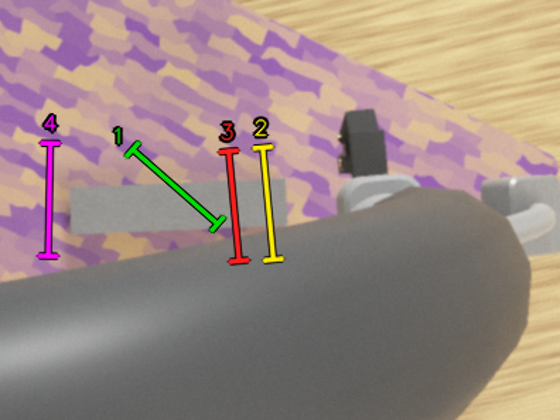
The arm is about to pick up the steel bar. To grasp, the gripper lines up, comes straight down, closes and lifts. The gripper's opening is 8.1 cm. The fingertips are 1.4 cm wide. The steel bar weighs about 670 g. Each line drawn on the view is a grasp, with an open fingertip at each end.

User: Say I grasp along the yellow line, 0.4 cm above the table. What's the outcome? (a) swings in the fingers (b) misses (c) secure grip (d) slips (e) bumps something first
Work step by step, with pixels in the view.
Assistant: Open fingertips: (262, 147) and (273, 259)
Way in: clear.
The fingers overlap it by 1.3 cm from their tips.
Width at the pads: 3.3 cm
Once gripped, the pads press on it head-on.
Weight: about 670 g
Center of mass: (178, 206), 6.4 cm horizontally from the middle of where it's gripped
That's more twist than the pads can resist.
Answer: a
